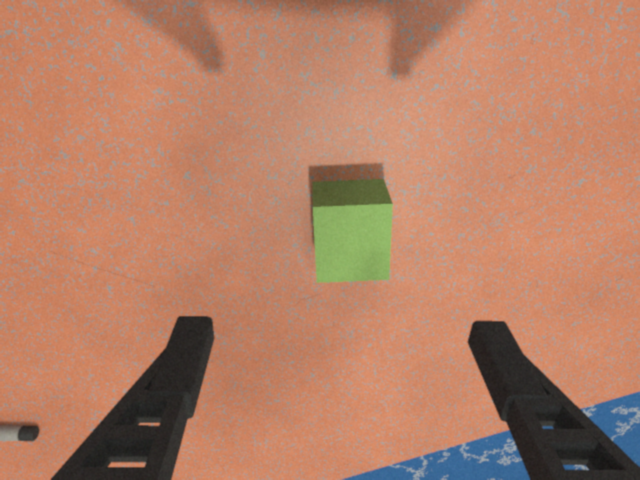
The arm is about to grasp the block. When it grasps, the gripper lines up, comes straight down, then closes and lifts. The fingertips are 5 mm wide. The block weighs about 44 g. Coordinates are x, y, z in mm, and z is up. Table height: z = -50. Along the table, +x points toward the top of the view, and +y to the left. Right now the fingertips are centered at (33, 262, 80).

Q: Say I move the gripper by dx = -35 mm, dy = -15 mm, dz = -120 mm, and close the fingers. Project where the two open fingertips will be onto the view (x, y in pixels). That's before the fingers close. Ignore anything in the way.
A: (293, 225) and (418, 227)

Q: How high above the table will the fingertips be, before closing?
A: 10 mm

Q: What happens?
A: It's held firmly, and lifts cleanly.

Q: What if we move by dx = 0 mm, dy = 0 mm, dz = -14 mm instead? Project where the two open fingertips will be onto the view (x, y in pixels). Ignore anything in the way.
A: (223, 293) and (454, 298)

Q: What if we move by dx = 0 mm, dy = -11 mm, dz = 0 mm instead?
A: (256, 327) and (510, 331)
